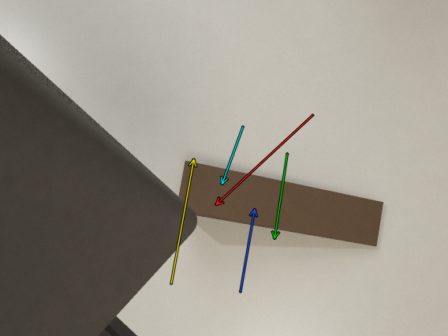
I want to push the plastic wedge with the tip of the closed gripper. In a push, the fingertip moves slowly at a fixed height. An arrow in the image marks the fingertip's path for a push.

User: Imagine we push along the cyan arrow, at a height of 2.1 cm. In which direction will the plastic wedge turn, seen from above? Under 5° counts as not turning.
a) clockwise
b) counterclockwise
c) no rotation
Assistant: b

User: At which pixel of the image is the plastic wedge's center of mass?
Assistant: (257, 201)

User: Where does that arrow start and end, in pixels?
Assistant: From (243, 126) to (222, 183)
